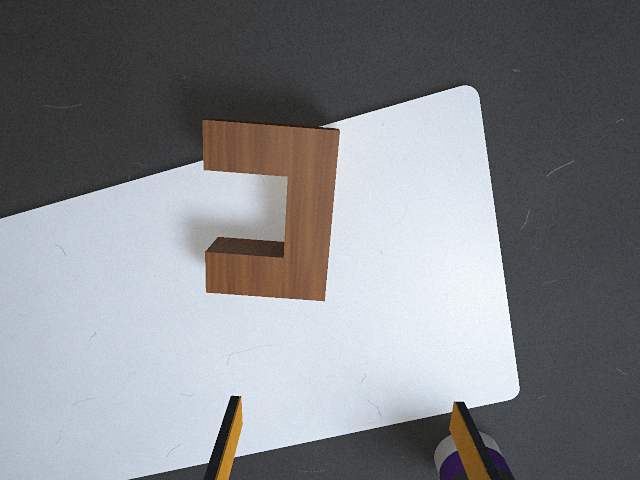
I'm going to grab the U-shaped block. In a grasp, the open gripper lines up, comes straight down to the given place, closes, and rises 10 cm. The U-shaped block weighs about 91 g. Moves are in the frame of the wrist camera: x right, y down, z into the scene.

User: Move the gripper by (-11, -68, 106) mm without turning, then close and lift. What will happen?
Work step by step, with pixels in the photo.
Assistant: Open fingertips: (258, 222) and (373, 225)
Their height above the table: 14 mm
Way in: clear.
The fingers overlap it by 15 mm from their tips.
Width at the pads: 26 mm
Once gripped, the pads press on it head-on.
Weight: about 91 g
Center of mass: (281, 211), 18 mm horizontally from the middle of where it's gripped
The pads can hold that.
Answer: It's held firmly, and lifts cleanly.
